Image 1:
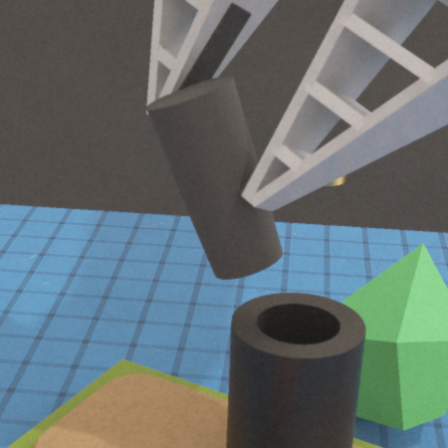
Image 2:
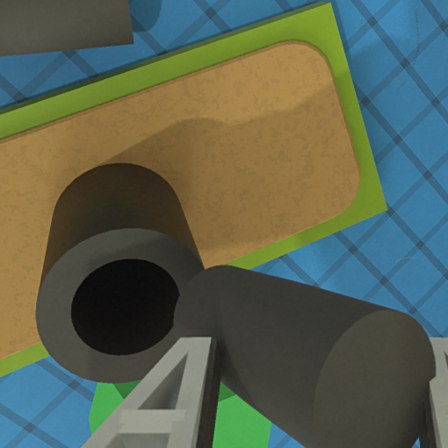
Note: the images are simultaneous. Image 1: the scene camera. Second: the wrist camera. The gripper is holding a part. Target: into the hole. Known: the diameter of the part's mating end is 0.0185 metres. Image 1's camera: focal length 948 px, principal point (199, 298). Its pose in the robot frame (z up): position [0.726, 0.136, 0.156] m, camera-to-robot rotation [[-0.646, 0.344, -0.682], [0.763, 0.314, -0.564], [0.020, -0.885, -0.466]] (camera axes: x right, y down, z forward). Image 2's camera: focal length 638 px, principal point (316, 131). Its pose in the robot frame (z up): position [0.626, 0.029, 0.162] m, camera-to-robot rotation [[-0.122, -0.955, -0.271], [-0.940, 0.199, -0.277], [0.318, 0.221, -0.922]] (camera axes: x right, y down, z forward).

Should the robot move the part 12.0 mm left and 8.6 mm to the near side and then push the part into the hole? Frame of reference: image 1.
Not yet. That move goes the wrong way. Swing the part's back end 20.8° right and 4.5° to the near side, pivoting on its tip. Shift the part 12.0 mm right and 8.6 mm to the near side. Then slide it straight in.
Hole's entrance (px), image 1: (298, 323)
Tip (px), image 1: (248, 263)
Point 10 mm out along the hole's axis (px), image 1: (301, 283)
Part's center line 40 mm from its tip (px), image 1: (190, 95)
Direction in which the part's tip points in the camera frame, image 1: [0.33, 0.88, 0.34]
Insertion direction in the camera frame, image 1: [-0.02, 0.88, 0.47]
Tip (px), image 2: (218, 313)
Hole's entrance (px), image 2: (127, 307)
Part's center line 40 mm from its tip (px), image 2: (375, 390)
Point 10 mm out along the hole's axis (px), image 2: (129, 336)
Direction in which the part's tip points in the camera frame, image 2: [-0.59, 0.00, 0.80]
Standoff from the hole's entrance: 10.1 mm
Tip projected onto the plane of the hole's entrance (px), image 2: (208, 286)
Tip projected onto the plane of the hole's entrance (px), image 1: (246, 302)

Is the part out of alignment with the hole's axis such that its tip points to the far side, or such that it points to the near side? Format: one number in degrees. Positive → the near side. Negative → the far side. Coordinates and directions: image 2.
-8.3

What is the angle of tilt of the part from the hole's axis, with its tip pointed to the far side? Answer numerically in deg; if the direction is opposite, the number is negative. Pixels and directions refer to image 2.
8.3
